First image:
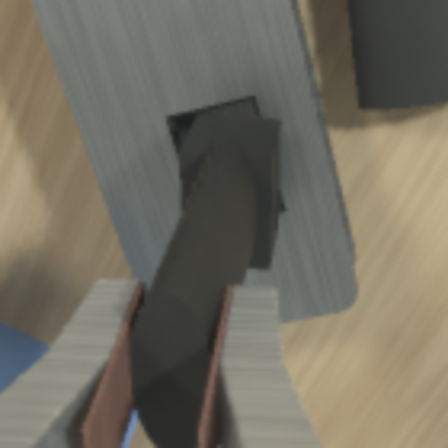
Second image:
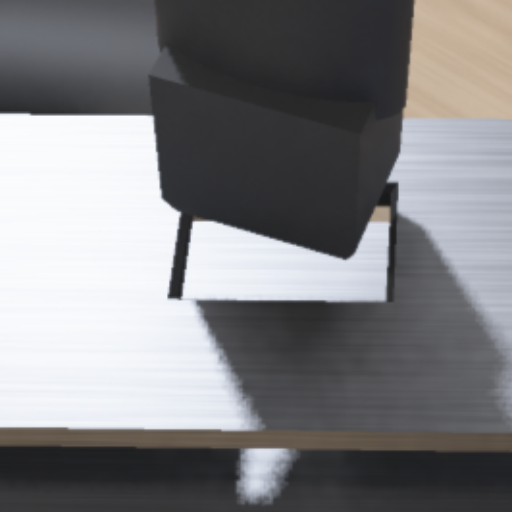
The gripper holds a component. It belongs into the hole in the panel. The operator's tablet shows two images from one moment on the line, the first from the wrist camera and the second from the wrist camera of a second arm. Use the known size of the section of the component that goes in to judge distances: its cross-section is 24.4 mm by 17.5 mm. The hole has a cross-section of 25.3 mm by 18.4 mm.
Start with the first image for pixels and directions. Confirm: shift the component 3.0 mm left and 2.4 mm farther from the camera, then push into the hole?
No. Swing the component's rear end 5.4° closer to the camera, pivoting on its leading end. Roll it 16.1° counterclockwise, as seen from its rear end. Then make that move, and guide it straight in.
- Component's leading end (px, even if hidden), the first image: [241, 166]
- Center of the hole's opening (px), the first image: [226, 165]
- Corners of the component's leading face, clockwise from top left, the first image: [204, 116], [278, 120], [276, 213], [206, 209]
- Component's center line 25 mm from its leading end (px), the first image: [223, 220]
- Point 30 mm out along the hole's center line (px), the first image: [208, 216]
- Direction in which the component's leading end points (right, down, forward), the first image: [0.08, -0.52, 0.85]
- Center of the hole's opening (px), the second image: [286, 239]
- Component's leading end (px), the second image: [282, 190]
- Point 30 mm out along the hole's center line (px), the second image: [263, 42]
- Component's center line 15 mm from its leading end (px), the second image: [281, 99]
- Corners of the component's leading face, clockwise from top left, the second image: [222, 123], [386, 169], [346, 260], [175, 210]
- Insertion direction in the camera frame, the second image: [0.01, 0.56, 0.83]
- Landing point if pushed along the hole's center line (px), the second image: [285, 216]
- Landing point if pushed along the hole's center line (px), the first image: [243, 160]

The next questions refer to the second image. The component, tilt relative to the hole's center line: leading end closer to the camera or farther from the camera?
Farther

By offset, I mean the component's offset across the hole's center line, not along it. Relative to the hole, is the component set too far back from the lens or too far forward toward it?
Too far back from the lens, 3.9 mm.
